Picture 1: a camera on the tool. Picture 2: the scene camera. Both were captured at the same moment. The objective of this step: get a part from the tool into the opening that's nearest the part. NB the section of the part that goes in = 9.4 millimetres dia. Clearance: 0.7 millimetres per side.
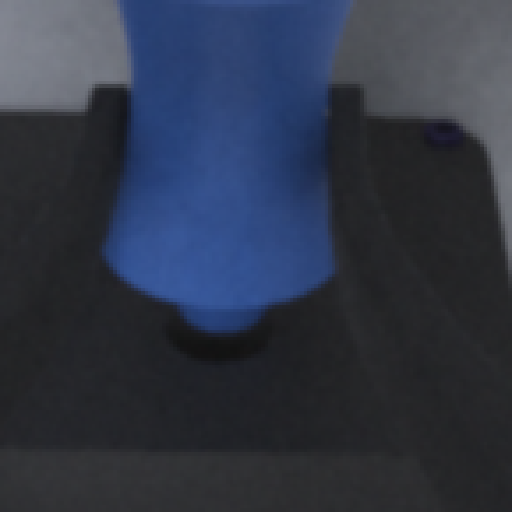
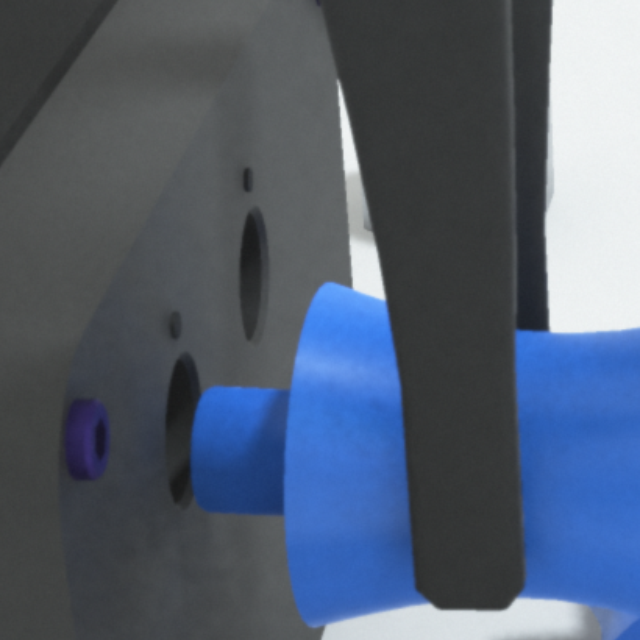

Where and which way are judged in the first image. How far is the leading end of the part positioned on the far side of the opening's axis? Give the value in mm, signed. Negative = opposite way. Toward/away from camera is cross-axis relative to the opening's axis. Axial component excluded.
1.5

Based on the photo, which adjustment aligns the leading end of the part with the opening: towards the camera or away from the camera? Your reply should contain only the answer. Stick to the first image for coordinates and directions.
towards

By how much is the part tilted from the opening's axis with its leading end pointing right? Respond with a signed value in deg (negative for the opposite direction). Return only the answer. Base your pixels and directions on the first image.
-2

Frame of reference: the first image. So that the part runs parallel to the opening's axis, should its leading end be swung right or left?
right

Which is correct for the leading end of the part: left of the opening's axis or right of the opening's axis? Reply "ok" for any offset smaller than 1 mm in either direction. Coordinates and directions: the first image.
ok

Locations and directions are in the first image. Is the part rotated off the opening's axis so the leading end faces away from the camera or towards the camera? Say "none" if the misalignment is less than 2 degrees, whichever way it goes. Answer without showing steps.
none
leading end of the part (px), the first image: [221, 305]
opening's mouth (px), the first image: [221, 326]
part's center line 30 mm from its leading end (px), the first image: [231, 52]
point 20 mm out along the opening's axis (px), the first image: [220, 162]
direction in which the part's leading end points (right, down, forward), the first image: [-0.05, 0.93, 0.36]
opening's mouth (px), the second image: [184, 431]
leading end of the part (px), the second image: [206, 449]
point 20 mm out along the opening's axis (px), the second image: [450, 435]
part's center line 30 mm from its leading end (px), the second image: [606, 468]
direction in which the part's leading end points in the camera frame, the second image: [-0.99, -0.05, 0.16]
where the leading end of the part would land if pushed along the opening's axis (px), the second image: [186, 448]
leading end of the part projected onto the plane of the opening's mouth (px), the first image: [222, 317]

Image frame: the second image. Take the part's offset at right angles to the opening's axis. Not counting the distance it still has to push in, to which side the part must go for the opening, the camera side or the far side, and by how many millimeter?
To the camera side, 0.7 mm.

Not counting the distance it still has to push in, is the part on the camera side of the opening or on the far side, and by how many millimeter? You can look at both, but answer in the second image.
On the far side, 0.7 mm.
